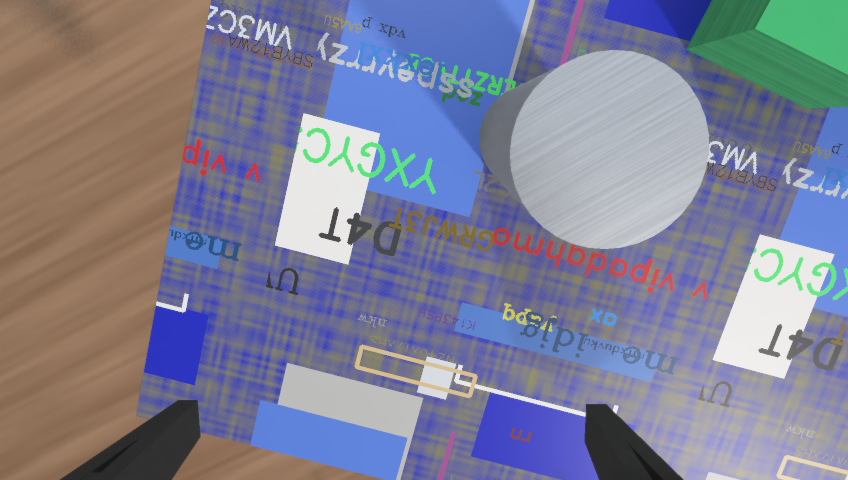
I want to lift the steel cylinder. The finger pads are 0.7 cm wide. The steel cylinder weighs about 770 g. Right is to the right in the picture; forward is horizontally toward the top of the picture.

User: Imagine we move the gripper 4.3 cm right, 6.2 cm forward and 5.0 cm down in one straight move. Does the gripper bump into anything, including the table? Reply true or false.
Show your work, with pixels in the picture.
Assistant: Path of the gripper's tip: (390, 420) to (578, 92)
Height above the table: 10.7 cm to 5.7 cm
Nothing is in the way.
Answer: false
